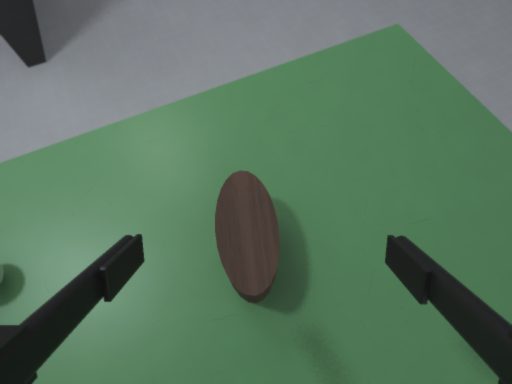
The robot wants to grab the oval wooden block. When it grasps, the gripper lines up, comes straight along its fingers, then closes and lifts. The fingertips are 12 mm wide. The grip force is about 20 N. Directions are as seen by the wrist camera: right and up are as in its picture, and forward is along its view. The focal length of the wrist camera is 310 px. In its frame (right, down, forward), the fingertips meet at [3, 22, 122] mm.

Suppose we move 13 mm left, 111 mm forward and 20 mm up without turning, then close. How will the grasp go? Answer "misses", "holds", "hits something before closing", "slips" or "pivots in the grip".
holds

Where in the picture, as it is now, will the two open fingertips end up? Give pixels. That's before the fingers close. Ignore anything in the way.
[179, 194] and [306, 194]

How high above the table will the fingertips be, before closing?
35 mm

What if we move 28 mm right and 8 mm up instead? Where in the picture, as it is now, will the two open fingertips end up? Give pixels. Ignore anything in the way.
[214, 226] and [457, 227]

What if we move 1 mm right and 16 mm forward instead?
[158, 241] and [372, 242]

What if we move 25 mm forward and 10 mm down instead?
[162, 258] and [363, 259]

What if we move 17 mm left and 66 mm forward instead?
[155, 228] and [312, 228]

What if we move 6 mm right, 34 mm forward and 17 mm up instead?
[180, 202] and [369, 202]

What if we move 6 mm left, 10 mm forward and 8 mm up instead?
[137, 224] and [361, 224]

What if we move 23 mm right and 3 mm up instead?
[202, 241] and [445, 242]
